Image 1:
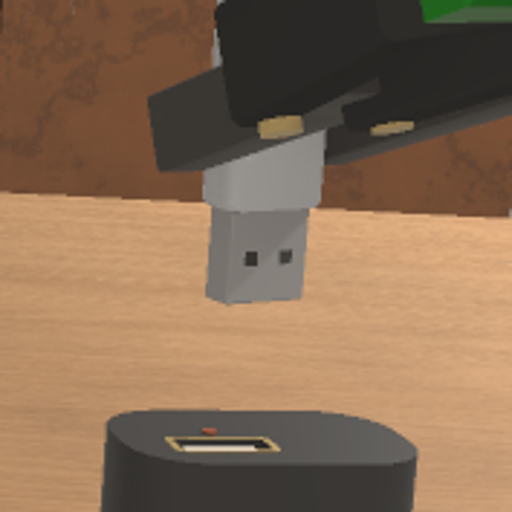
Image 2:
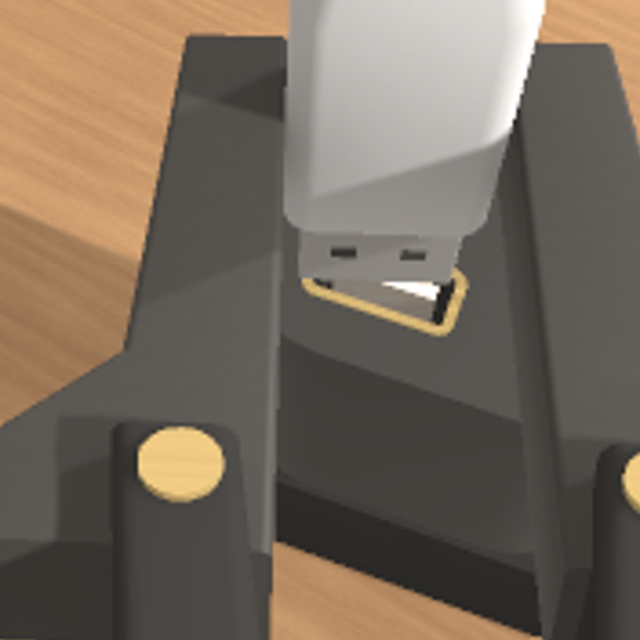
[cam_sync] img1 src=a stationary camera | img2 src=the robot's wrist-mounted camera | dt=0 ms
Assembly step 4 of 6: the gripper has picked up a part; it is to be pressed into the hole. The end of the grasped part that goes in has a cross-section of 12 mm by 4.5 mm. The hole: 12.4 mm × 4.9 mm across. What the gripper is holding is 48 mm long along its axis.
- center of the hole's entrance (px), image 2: (384,282)
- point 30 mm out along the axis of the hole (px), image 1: (239,218)
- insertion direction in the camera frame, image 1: [-0.04, 0.99, 0.15]
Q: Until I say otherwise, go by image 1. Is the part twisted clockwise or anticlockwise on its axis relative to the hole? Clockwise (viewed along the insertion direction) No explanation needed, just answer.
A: anticlockwise
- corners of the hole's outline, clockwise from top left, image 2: (328,238), (457,280), (441,327), (311,283)
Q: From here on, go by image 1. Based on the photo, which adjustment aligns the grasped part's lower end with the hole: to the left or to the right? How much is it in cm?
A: left, 0.2 cm
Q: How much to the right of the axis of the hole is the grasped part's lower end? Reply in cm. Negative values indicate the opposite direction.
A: 0.2
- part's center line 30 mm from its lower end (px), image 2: (401,75)
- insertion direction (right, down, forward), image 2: [0.08, 0.44, 0.89]
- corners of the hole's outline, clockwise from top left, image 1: (170,438), (261,439), (274,450), (182,449)
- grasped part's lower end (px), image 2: (374,256)
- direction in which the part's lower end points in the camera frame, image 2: [0.08, 0.44, 0.89]
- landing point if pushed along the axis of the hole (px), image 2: (360,349)
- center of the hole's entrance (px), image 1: (222,444)
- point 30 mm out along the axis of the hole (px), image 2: (409,132)
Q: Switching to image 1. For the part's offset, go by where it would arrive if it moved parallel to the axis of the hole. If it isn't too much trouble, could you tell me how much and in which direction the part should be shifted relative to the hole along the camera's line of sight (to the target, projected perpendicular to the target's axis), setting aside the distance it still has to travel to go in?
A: 7 mm away from the camera
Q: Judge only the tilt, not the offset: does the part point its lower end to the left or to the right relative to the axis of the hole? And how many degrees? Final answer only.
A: 0.0 deg
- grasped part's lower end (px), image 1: (253,298)
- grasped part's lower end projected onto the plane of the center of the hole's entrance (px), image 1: (241,460)
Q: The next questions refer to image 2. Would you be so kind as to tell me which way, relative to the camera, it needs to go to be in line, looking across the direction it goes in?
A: Away from the camera
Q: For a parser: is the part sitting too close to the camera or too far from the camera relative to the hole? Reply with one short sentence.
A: It is too close to the camera.
